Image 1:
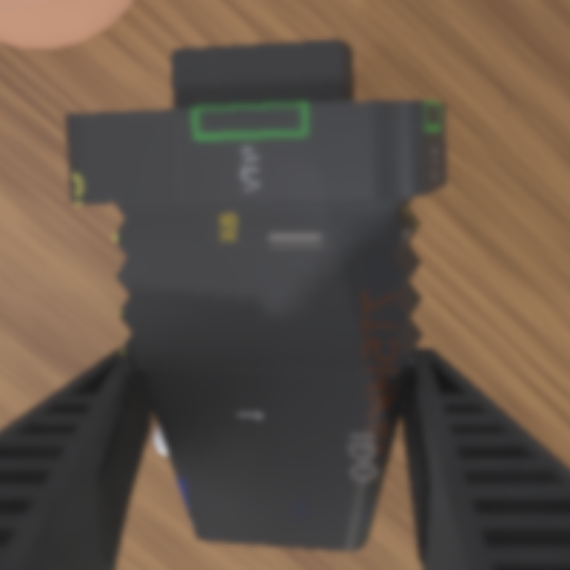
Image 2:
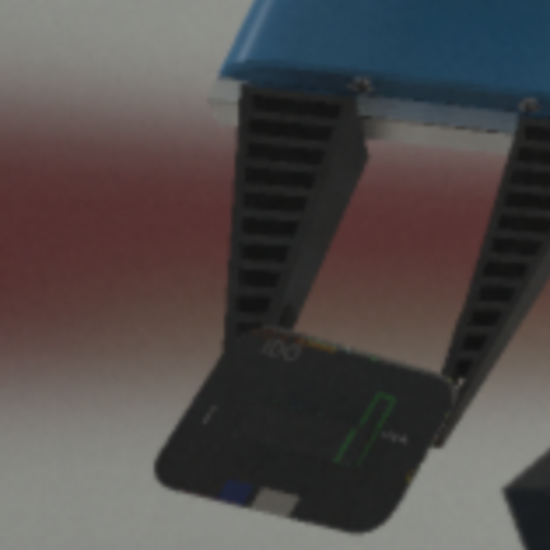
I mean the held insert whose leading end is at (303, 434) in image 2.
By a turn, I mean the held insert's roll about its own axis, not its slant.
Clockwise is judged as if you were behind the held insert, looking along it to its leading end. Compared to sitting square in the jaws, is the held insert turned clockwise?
No
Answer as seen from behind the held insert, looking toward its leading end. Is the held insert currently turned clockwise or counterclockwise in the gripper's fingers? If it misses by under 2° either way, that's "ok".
Counterclockwise
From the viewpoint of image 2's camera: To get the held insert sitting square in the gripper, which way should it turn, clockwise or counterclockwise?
Counterclockwise
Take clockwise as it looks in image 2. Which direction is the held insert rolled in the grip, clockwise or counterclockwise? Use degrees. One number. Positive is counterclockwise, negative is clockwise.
-14
